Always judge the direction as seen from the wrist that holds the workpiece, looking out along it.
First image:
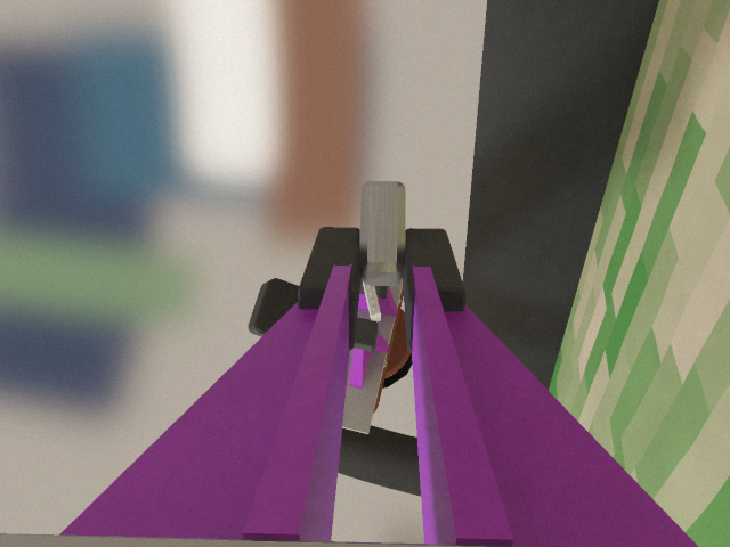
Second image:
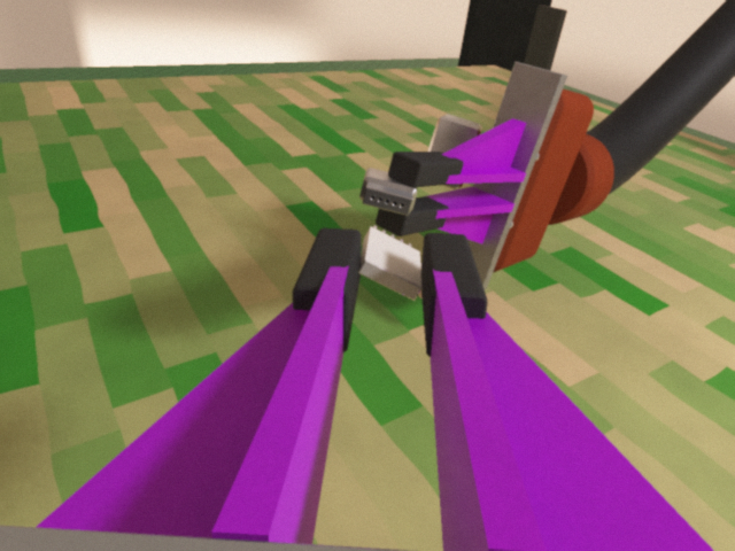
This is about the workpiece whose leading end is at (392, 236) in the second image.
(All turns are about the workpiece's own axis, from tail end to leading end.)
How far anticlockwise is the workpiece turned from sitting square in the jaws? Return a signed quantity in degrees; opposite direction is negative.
-26
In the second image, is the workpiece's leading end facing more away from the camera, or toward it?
away
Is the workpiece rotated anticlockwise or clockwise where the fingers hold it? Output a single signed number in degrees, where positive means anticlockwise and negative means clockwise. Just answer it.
-26
